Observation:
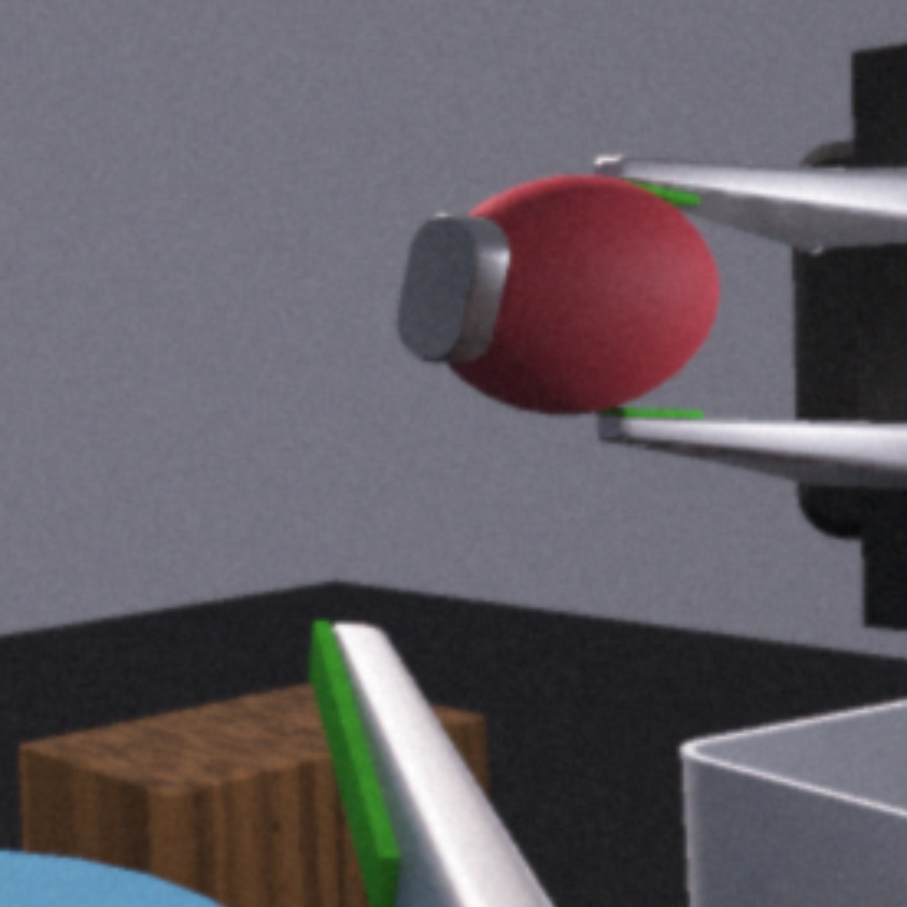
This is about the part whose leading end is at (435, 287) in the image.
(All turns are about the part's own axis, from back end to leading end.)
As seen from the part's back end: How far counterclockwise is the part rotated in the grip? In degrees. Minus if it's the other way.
+15
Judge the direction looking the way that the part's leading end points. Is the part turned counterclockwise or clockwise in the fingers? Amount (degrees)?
counterclockwise, 15°
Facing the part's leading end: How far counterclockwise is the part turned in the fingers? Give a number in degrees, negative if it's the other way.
-15
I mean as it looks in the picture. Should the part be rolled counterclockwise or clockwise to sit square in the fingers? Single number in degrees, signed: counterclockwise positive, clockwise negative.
+15
